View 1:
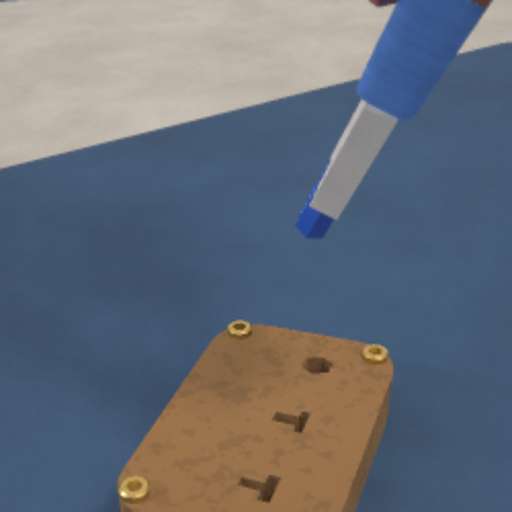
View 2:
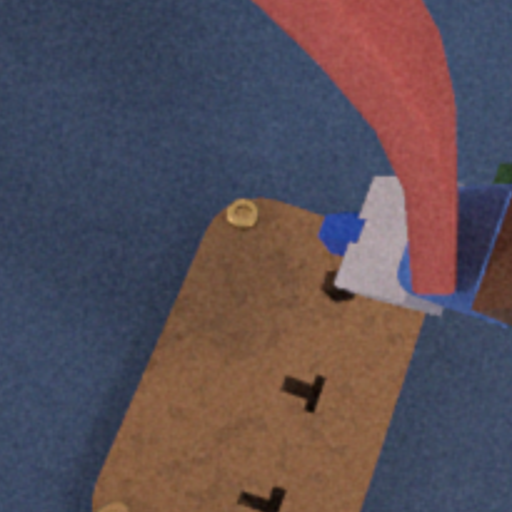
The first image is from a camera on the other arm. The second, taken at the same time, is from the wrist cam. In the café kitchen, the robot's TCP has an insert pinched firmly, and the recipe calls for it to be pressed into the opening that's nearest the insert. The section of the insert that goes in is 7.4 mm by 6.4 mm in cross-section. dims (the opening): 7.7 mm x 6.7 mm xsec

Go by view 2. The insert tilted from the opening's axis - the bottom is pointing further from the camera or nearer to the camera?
Further

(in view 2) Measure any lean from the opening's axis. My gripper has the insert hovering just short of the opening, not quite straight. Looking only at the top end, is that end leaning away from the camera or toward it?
Toward the camera.

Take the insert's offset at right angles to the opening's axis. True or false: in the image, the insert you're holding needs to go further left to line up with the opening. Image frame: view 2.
False

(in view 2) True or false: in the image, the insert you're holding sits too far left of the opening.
True

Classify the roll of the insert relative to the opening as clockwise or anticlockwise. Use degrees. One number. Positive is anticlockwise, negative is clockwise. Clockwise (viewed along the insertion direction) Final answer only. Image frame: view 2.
3

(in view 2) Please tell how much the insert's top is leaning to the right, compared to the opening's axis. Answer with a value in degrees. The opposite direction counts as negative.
22

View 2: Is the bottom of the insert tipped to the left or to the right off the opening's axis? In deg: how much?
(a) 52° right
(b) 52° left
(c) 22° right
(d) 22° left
d

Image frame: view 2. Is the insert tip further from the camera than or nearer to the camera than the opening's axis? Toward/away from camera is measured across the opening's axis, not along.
Nearer

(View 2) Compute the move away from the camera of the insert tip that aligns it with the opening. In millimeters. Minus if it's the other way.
4.2
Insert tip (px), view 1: (310, 226)
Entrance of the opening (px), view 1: (317, 364)
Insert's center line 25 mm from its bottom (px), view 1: (361, 139)
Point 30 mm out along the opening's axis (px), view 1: (324, 252)
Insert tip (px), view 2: (338, 232)
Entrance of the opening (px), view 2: (340, 284)
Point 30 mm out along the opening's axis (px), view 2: (354, 230)
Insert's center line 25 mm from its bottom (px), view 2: (403, 241)
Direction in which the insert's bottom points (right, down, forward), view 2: [-0.50, -0.06, 0.86]
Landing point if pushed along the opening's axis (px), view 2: (323, 301)
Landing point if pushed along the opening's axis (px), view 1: (304, 372)
